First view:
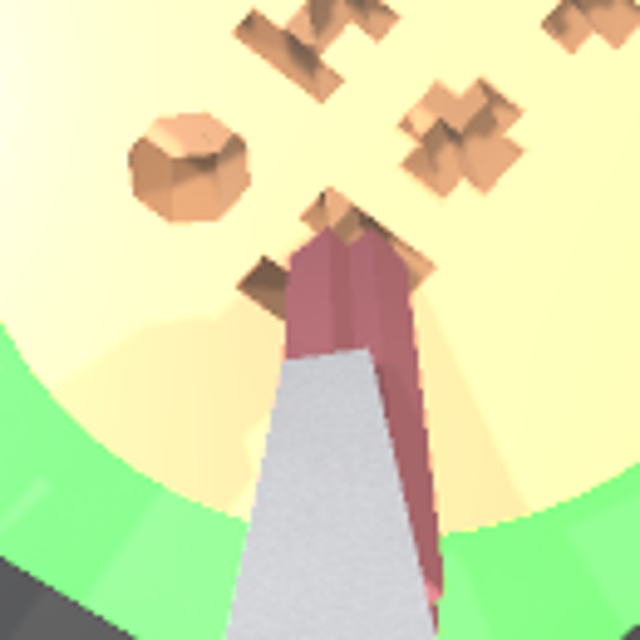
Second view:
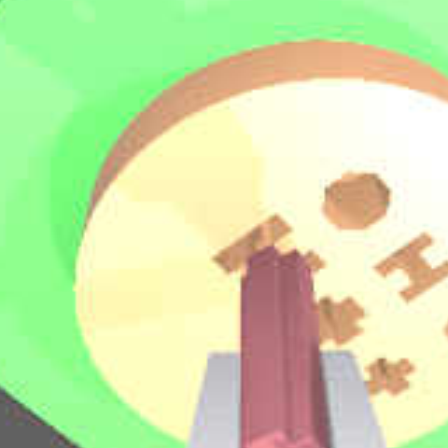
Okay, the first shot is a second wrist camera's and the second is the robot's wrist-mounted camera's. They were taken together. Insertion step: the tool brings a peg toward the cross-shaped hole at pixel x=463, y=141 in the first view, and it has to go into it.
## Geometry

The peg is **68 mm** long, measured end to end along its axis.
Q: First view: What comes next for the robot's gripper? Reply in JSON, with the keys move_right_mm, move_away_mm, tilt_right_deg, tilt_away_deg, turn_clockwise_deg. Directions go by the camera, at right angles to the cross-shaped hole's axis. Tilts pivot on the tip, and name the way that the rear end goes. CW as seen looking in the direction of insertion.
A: {"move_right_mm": 21.0, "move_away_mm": -13.2, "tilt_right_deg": 5, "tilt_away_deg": -3, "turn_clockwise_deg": -8}
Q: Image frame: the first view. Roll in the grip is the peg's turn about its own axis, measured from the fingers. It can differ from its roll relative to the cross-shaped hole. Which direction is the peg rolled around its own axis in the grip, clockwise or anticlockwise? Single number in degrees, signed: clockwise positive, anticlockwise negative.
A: -31.6
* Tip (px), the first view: (345, 276)
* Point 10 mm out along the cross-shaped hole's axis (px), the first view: (475, 170)
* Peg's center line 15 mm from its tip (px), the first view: (348, 336)
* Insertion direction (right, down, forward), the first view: [-0.06, -0.30, 0.95]
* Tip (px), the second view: (276, 273)
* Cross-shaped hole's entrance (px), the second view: (332, 323)
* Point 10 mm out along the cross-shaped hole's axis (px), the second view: (337, 348)
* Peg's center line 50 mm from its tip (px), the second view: (282, 404)
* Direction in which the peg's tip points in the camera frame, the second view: [0.00, -0.36, 0.93]
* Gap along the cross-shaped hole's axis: 3.1 mm
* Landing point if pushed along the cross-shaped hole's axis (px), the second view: (275, 266)
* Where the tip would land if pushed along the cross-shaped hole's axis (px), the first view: (343, 266)
